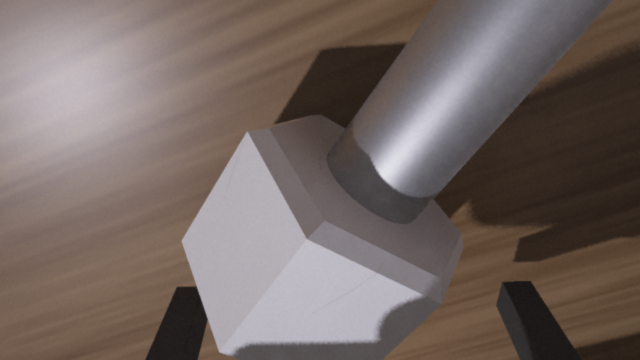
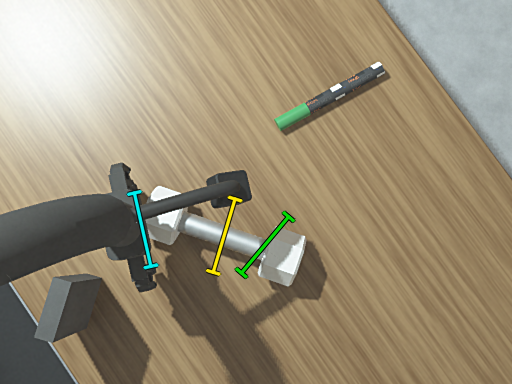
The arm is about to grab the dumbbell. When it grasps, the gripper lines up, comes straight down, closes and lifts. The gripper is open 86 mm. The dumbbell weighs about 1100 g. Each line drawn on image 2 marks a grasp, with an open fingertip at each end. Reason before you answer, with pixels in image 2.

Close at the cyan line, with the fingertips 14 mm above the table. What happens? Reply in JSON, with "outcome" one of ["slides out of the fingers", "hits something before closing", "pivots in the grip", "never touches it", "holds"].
Open fingertips: (134, 193) and (150, 266)
Way in: clear.
The fingers overlap it by 31 mm from their tips.
They meet a corner or a slope.
That's too steep for friction to hold.
Answer: {"outcome": "slides out of the fingers"}
